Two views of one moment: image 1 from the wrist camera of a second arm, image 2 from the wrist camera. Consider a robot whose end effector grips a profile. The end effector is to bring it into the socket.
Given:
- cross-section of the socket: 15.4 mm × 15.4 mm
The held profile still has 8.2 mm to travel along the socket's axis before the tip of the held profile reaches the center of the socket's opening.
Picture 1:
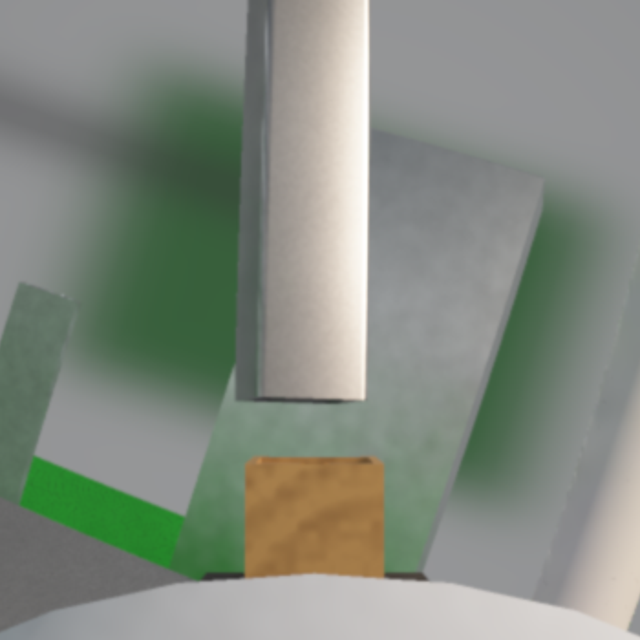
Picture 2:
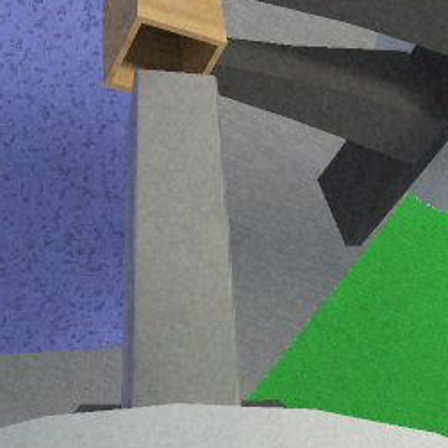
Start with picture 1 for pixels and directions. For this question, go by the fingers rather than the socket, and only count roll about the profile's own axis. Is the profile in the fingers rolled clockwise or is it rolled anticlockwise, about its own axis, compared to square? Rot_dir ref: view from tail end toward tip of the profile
Clockwise
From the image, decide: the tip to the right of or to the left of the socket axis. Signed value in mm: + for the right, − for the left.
-2.1
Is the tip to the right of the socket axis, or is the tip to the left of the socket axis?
Left
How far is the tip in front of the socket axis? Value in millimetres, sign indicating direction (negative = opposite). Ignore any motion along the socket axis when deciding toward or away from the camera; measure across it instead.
1.8
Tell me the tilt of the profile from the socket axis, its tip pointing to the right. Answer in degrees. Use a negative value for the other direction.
-1
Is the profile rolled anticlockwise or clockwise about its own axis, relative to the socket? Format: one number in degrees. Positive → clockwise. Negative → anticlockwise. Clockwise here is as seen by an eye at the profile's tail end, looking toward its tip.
-16
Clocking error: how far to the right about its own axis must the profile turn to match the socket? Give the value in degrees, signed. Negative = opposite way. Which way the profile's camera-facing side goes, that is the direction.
-16
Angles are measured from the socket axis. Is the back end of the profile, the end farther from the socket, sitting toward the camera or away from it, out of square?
Away from it
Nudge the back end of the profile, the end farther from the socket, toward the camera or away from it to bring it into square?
Toward the camera
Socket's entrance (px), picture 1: [314, 460]
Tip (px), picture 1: [298, 400]
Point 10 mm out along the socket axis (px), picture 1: [314, 387]
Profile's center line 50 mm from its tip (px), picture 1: [305, 50]
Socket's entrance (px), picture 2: [164, 64]
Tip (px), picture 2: [171, 104]
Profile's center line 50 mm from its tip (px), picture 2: [176, 325]
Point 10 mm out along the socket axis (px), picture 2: [167, 100]
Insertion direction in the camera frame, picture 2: [-0.04, -0.73, 0.69]
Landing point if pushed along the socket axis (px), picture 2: [168, 75]
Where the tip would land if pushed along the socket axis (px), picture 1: [298, 461]
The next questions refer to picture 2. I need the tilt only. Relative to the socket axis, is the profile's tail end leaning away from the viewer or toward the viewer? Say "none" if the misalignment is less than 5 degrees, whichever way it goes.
none
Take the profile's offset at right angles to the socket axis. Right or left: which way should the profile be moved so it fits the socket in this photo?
left
